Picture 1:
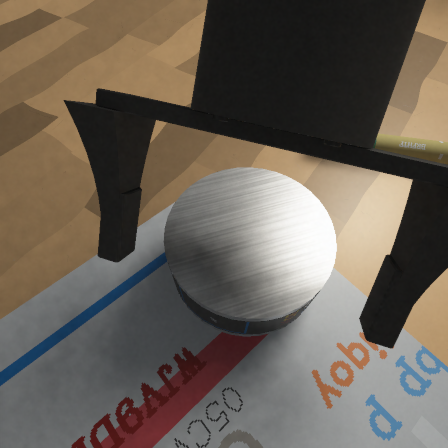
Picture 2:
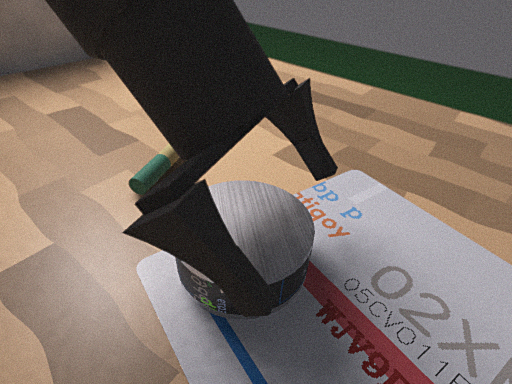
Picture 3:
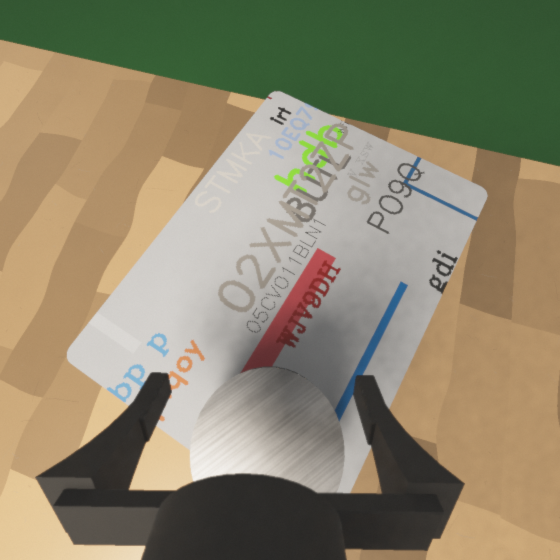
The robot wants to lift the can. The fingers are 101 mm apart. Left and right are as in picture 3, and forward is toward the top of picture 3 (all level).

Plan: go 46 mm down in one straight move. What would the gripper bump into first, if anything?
The table
